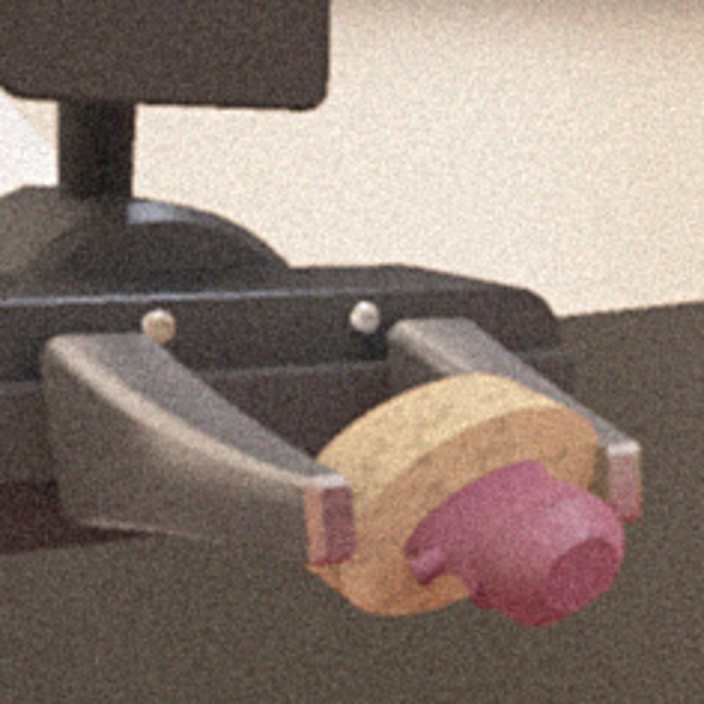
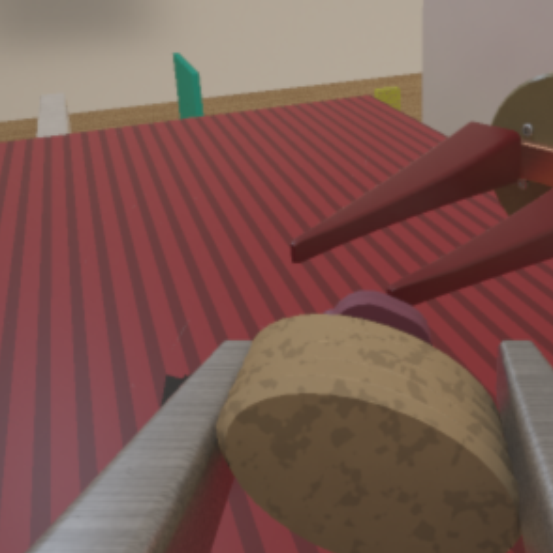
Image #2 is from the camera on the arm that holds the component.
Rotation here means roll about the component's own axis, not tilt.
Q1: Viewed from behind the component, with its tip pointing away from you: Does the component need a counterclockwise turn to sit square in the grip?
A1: yes
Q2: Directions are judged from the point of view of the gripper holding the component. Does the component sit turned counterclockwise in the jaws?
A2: no
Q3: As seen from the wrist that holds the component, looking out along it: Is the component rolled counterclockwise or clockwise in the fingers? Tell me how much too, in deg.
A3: clockwise, 26°
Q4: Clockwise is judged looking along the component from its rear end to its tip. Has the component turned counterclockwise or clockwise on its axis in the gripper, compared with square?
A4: clockwise
